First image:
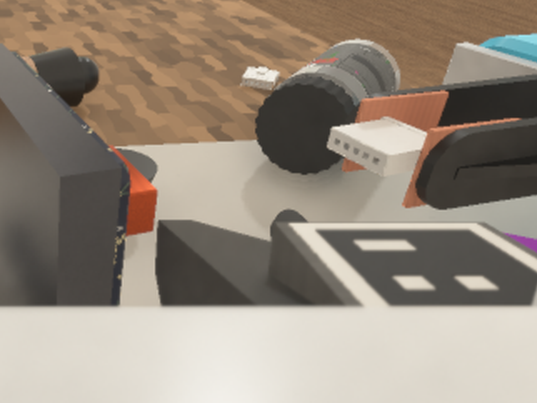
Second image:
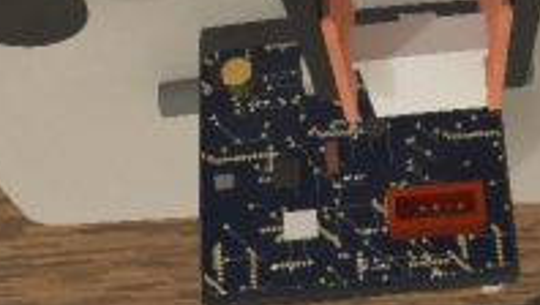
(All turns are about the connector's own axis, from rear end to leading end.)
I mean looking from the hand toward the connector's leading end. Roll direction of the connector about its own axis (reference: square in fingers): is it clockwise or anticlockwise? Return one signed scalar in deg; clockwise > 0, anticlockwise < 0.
0
